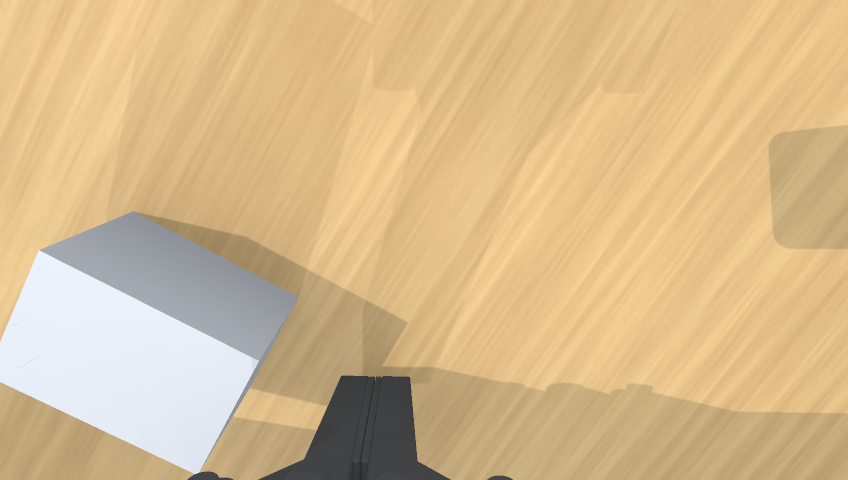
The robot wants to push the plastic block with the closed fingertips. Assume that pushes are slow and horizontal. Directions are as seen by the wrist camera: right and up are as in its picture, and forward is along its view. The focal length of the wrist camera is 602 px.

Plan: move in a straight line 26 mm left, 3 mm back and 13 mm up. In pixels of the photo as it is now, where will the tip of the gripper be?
(247, 354)

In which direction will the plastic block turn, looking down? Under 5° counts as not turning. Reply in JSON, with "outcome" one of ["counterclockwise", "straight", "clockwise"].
{"outcome": "straight"}
